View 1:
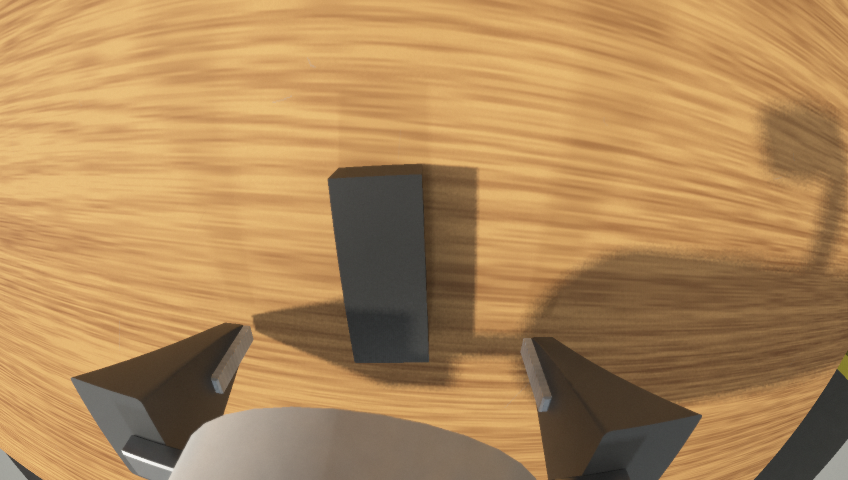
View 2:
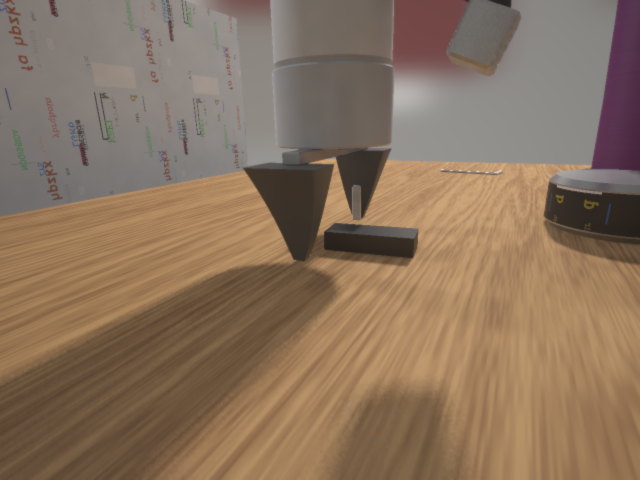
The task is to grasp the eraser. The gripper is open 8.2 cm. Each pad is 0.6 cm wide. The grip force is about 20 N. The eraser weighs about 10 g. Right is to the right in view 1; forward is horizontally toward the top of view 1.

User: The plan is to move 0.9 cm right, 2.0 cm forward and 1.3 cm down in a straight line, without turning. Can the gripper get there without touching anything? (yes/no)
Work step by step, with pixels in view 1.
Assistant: Path of the gripper's tip: (382, 342) to (413, 261)
Height above the table: 0.5 cm to -0.8 cm
After 1.0 cm, a finger hits the table at (538, 317).
Answer: no
